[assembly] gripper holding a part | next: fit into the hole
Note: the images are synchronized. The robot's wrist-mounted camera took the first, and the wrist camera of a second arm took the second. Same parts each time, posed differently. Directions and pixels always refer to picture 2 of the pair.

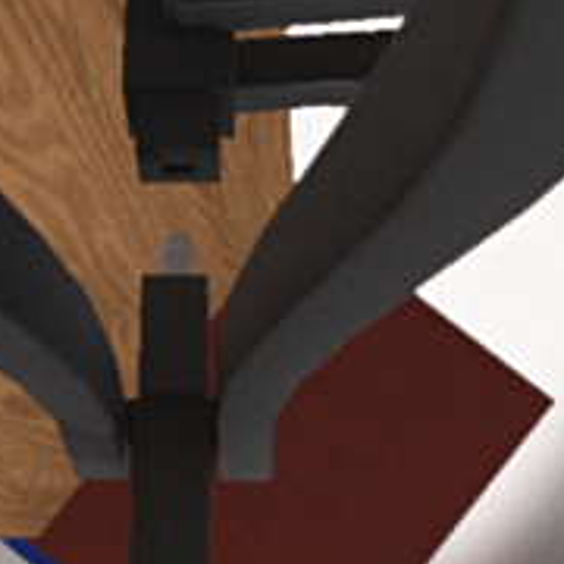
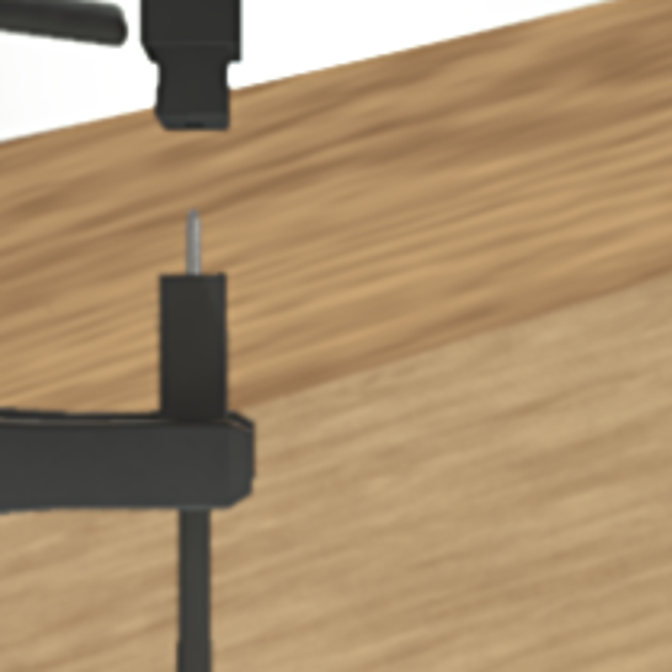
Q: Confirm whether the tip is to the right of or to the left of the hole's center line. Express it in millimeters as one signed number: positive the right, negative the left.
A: 0.0

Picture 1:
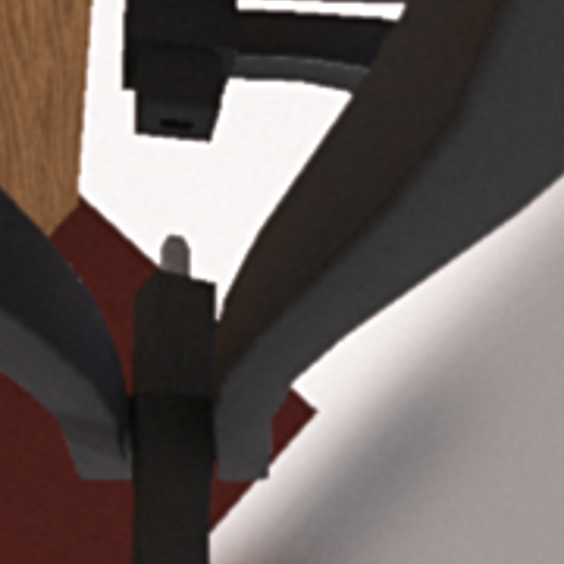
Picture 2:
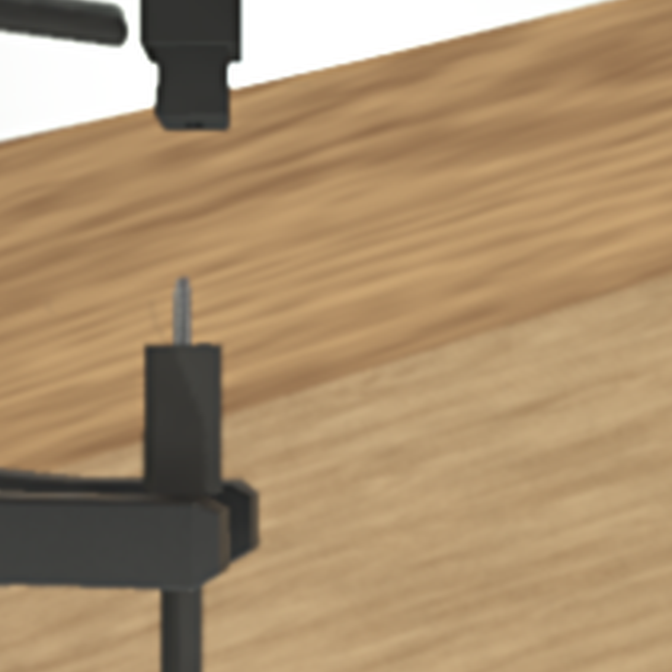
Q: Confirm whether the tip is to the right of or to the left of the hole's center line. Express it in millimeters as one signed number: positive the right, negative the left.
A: -1.1

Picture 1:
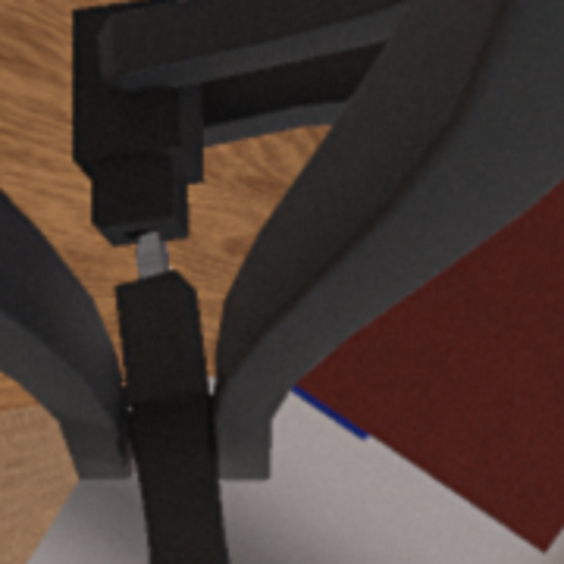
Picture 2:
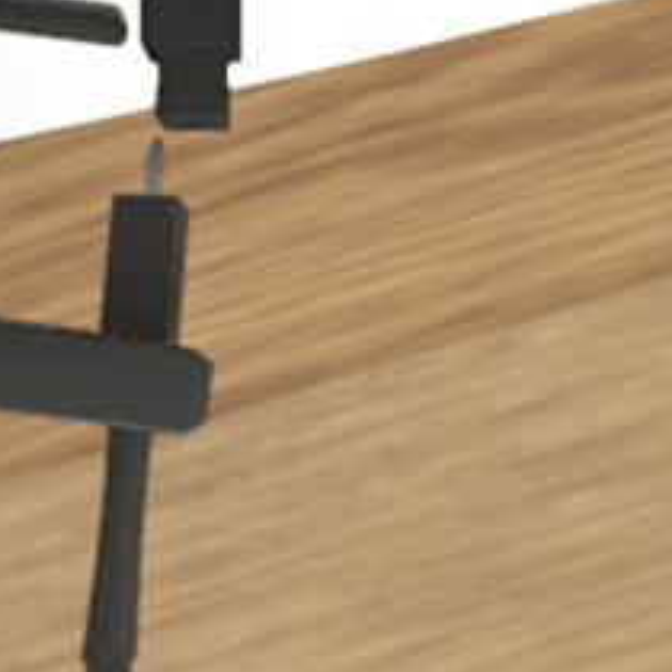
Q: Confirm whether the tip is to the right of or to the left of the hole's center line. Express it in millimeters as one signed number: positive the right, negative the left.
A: -3.5

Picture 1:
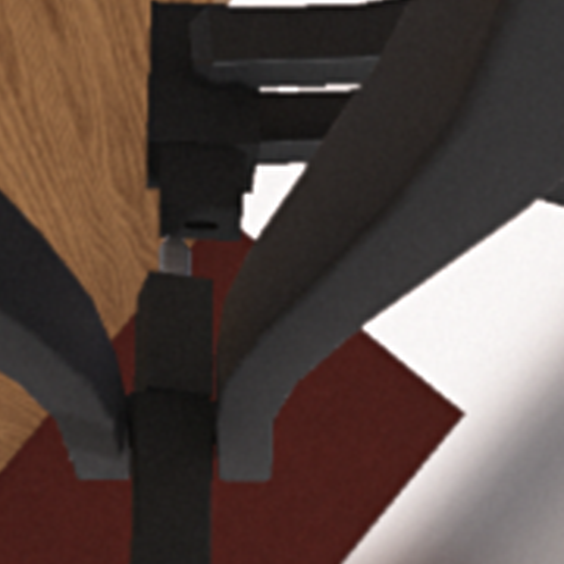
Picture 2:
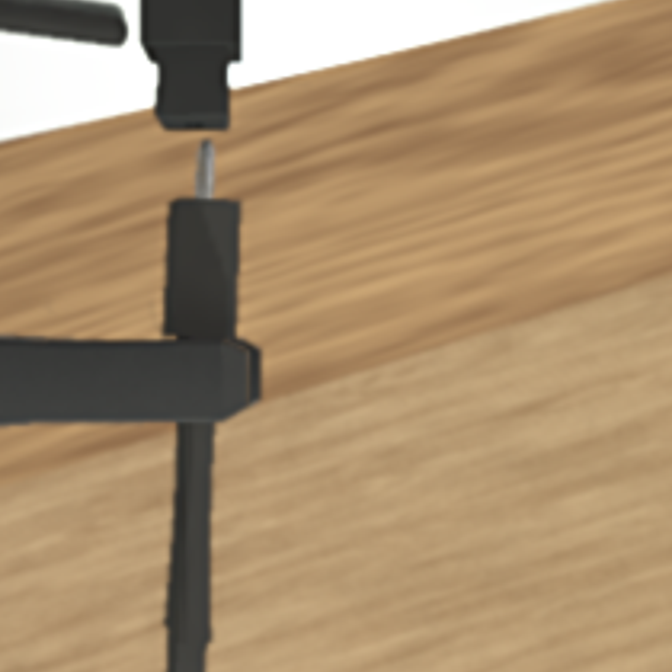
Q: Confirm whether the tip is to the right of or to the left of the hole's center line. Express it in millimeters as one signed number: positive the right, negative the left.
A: +1.2

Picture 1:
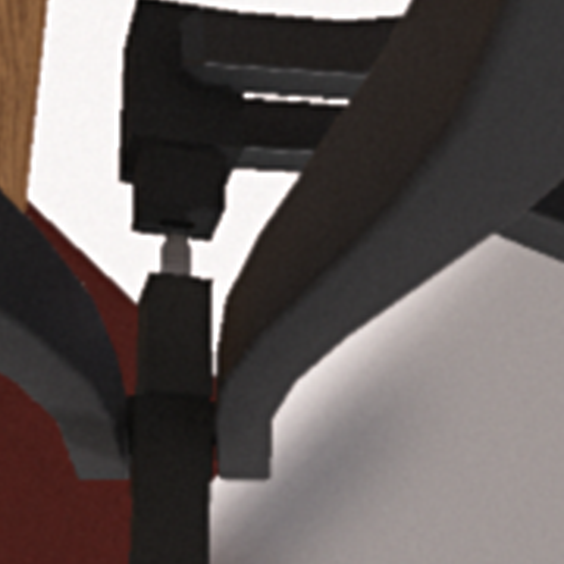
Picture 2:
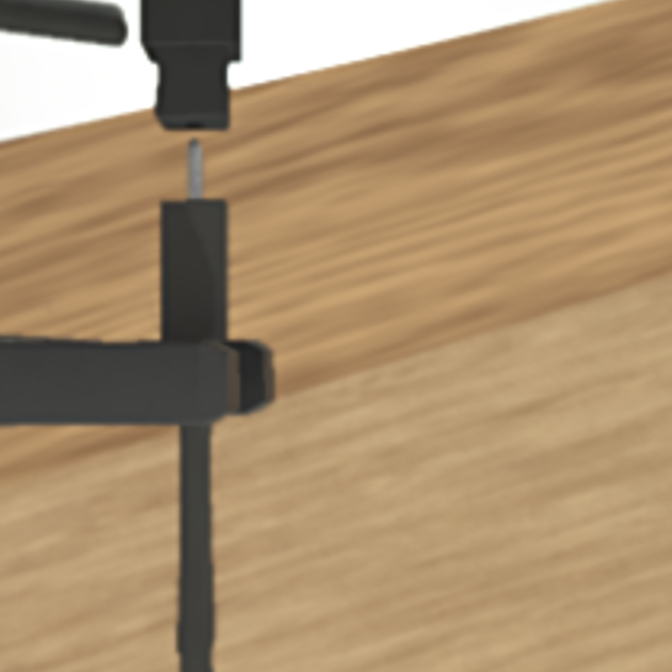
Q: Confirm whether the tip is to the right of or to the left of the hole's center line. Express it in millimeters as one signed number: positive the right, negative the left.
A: +0.1

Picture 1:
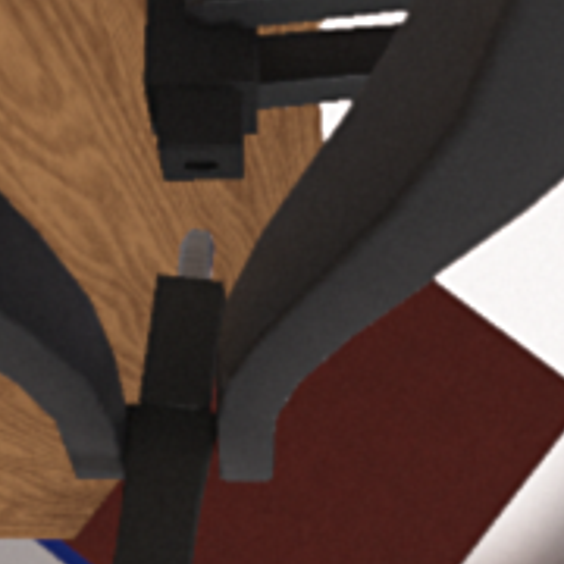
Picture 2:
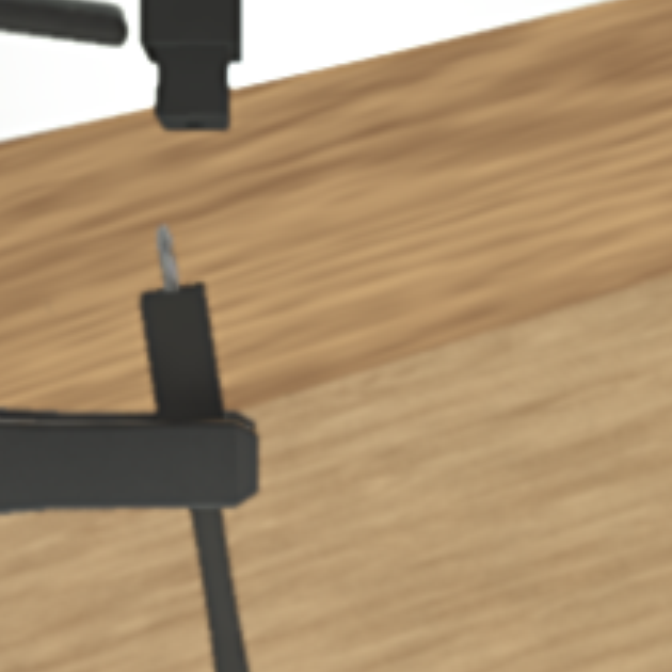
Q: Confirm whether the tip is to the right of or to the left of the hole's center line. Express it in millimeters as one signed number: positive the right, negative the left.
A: -3.0
